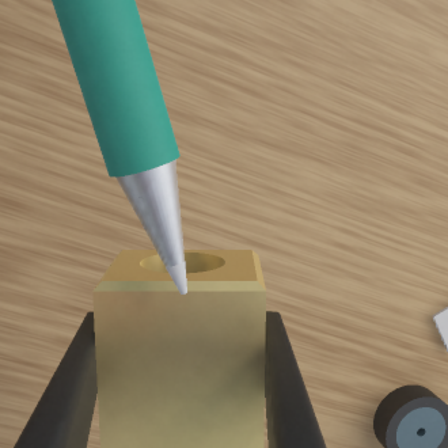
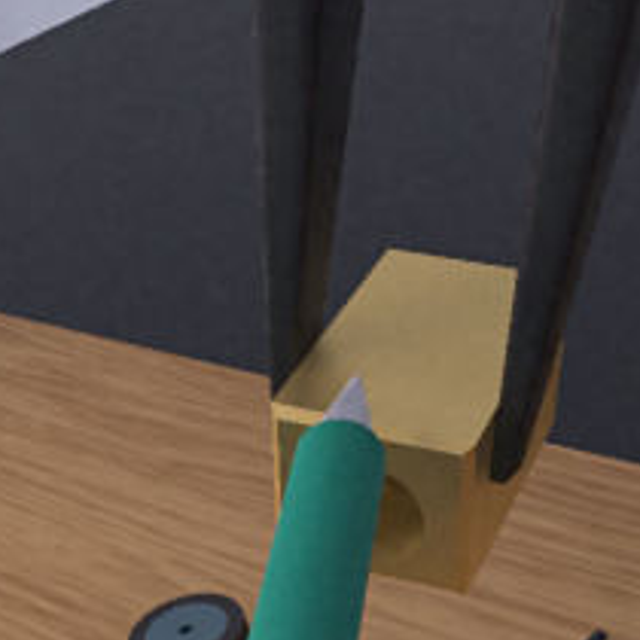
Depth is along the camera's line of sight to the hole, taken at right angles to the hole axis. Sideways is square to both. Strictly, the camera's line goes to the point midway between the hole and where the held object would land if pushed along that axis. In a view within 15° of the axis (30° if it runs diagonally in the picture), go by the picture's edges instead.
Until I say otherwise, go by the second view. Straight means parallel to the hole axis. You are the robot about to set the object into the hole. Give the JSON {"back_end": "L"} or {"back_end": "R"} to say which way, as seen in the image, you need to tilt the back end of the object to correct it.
{"back_end": "L"}

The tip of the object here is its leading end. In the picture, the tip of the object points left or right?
left

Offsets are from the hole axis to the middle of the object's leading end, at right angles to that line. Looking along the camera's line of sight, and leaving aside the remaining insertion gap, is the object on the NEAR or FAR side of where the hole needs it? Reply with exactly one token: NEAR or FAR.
NEAR

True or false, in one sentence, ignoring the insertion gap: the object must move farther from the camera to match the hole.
True, it must move farther from the camera.

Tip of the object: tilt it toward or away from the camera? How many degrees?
Toward, 11°

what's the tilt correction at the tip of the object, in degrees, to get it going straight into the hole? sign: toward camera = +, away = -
+11°

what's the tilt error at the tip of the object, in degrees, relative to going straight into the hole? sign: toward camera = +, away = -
-11°

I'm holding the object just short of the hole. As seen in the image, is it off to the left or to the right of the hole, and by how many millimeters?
To the left, 17.1 mm

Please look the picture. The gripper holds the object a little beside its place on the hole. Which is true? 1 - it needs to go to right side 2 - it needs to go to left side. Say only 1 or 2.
1

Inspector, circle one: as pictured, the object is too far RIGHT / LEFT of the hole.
Left
